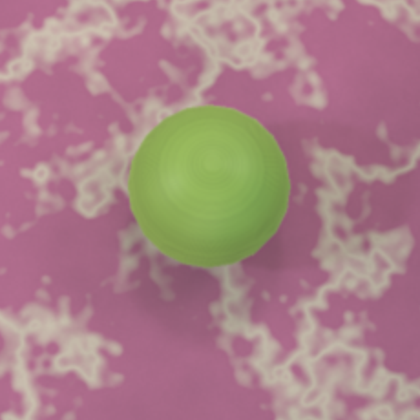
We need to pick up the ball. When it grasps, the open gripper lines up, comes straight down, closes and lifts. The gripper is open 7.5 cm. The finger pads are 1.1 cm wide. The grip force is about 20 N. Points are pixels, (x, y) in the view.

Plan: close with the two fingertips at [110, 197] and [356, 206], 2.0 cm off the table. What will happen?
It's held firmly, and lifts cleanly.
